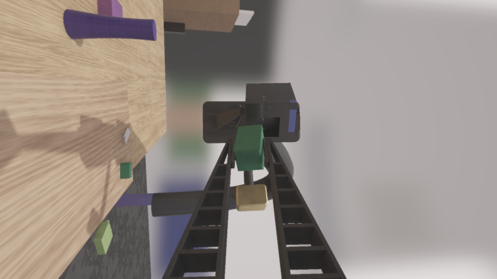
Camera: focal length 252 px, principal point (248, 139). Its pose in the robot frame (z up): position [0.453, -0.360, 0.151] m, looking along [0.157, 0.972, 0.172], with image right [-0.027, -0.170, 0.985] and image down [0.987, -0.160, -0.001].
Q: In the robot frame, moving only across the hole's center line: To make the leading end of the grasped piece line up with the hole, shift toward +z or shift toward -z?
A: +z
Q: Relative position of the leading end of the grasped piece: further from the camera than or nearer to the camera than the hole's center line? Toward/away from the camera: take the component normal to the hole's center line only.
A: Nearer
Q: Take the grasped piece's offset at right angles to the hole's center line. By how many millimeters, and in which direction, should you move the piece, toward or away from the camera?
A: 1.7 mm away from the camera
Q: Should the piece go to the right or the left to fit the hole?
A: It should go to the right.
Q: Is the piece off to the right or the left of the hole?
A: It's off to the left.
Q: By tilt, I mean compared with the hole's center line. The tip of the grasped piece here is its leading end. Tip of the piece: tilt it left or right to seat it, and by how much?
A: Left by 4°
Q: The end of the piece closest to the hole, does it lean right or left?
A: It leans right.
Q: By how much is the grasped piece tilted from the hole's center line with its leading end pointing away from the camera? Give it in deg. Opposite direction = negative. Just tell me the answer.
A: +1
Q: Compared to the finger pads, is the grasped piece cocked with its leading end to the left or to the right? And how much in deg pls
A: Right, 5°
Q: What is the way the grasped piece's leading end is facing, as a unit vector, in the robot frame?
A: [-0.42, 0.88, 0.22]
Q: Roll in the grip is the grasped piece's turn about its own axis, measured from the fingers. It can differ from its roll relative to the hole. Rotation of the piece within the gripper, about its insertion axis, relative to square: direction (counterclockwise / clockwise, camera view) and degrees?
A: counterclockwise, 8°
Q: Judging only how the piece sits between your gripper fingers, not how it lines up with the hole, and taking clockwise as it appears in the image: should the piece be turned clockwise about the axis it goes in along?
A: Yes
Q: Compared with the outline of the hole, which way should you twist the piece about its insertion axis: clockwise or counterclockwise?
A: Twist it clockwise.
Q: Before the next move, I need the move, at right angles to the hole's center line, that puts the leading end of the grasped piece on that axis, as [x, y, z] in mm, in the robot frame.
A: [0.6, -1.6, 11.2]
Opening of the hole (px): (267, 127)
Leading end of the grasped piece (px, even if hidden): (252, 134)
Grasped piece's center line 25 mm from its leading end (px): (249, 157)
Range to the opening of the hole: 18.0 cm
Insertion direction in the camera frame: [0.01, -0.56, 0.83]
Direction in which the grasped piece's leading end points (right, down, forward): [0.08, -0.56, 0.83]
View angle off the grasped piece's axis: 33°
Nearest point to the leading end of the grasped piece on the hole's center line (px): (268, 136)
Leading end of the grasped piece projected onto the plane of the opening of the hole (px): (252, 126)
